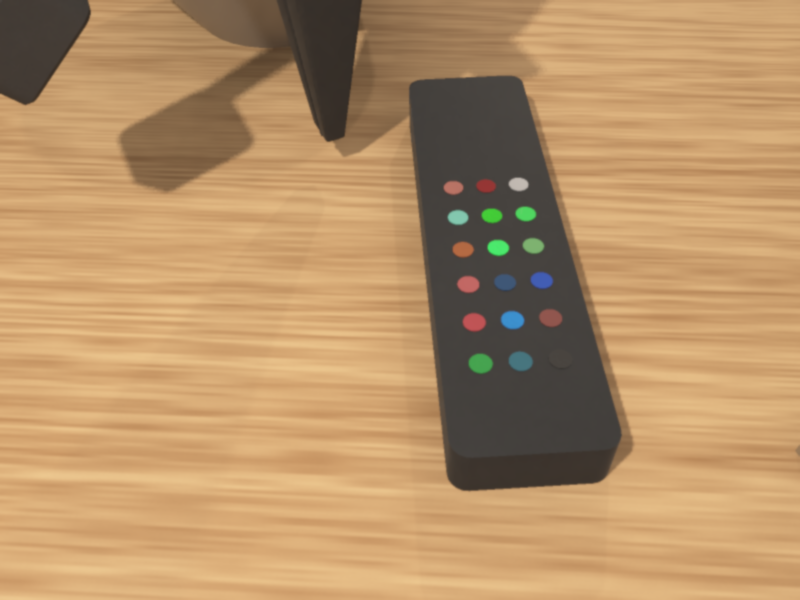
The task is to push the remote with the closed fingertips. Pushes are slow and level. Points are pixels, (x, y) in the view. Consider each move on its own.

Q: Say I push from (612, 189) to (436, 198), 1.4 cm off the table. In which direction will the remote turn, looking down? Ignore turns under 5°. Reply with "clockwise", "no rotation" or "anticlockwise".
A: anticlockwise

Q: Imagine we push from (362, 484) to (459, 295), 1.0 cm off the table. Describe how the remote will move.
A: It slides, and turns counterclockwise by about 10° (seen from above).

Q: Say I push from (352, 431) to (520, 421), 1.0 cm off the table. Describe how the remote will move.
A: It slides, and turns counterclockwise by about 15° (seen from above).
